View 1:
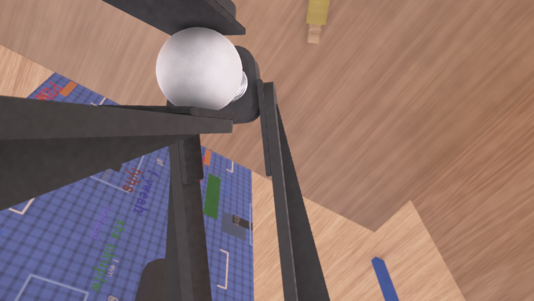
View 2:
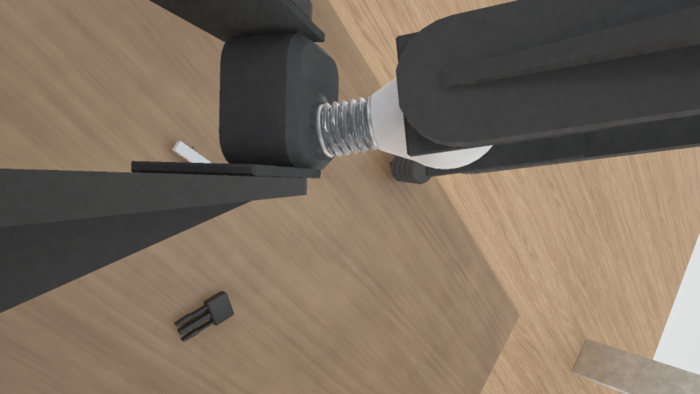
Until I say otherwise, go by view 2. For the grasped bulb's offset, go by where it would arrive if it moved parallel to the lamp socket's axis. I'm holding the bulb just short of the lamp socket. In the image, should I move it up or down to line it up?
up

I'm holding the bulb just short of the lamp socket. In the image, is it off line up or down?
down

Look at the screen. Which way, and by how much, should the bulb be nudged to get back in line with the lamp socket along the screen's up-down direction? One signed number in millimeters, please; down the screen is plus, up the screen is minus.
-1.6 mm

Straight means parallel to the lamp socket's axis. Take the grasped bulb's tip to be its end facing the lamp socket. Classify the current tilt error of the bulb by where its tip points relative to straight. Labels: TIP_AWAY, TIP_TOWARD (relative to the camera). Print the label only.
TIP_TOWARD

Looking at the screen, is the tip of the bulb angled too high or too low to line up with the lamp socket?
Too low
